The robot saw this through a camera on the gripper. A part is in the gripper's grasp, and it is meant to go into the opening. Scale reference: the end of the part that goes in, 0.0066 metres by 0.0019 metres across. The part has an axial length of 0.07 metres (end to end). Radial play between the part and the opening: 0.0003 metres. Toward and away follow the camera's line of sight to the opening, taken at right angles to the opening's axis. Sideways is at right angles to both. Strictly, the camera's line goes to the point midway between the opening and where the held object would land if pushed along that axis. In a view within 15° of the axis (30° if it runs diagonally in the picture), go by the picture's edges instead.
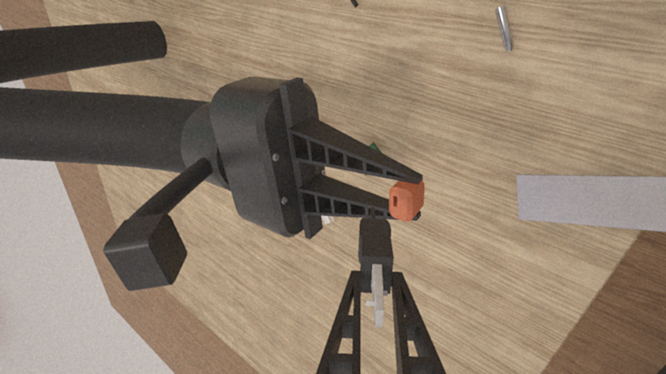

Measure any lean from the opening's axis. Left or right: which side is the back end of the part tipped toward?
Right
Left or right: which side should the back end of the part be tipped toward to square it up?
Left
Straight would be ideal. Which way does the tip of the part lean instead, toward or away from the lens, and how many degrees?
Away from the lens, 27°
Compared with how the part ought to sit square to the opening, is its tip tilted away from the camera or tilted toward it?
Away from the camera
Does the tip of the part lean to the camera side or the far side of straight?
It leans to the far side, by 27°.
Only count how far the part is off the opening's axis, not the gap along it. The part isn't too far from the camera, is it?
No, it isn't.
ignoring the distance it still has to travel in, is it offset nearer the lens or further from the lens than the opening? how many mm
nearer the lens, 11.2 mm
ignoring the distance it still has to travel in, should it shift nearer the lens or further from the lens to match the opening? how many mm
further from the lens, 11.2 mm
